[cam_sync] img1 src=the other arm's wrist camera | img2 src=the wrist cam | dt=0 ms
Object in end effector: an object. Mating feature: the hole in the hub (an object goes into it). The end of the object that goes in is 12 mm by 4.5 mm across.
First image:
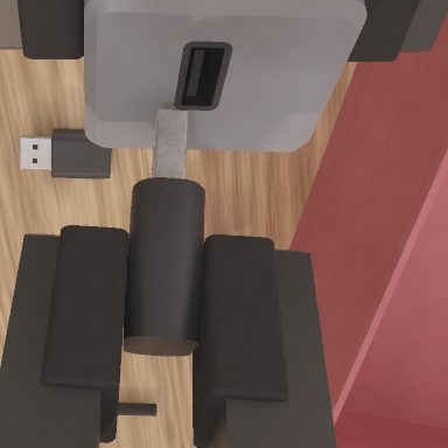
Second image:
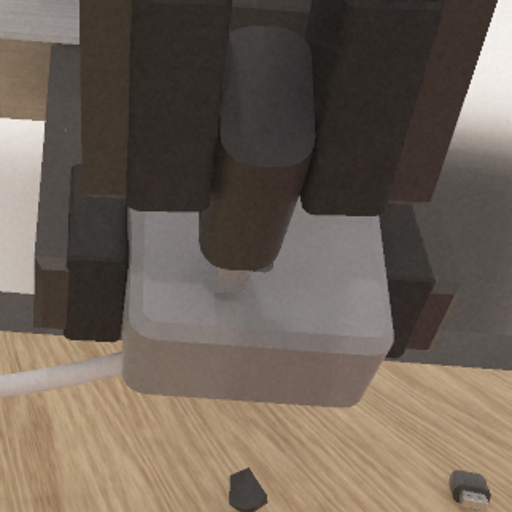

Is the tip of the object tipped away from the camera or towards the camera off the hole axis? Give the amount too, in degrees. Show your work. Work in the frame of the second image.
Tip at [227, 255]
30 mm back along its center line: [260, 120]
If it were straight, that would be at [273, 78]
The difference has a component of 38.7 px towards the camera
At about 6.06 px/mm, that's 38.7 / 6.06 = 6.4 mm
Its rear end leans asin(6.4 / 30) = 12° that way, so its tip points away from the camera
Answer: Away, 12°
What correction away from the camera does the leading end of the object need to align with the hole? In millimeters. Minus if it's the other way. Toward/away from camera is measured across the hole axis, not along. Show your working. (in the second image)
The second image: tip at [227, 255], hole at [248, 233]
The first image: tip at [169, 127], hole at [201, 78]
Let g be the gap along the axis, d the offset away from the second image's camera, and s the offset to the right in the second image
s ≈ -2.2 mm
In the second image it looks -3.7 mm out along the axis: 0.69 g + 0.72 d + 0.01 s = -3.7
In the first image it looks 6.8 mm out along the axis: 0.74 g - 0.61 d + 0.28 s = 6.8
Solving: g = 3.2 mm, d = -8.2 mm
Answer: 8.2
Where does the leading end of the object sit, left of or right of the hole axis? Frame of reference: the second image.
Left
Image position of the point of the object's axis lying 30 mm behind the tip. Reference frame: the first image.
[160, 317]
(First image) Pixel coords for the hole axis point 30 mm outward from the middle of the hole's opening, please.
[214, 258]
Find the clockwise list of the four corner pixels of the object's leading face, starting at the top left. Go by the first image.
[157, 107], [188, 109], [180, 144], [153, 143]
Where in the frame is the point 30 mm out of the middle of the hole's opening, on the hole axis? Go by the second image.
[298, 62]
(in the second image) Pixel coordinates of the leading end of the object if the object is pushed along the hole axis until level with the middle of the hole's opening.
[223, 270]
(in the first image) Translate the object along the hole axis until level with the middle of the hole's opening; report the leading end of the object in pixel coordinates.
[169, 110]
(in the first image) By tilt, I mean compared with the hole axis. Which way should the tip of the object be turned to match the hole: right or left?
Left
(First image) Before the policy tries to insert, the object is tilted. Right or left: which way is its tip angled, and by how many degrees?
Right, 5 degrees
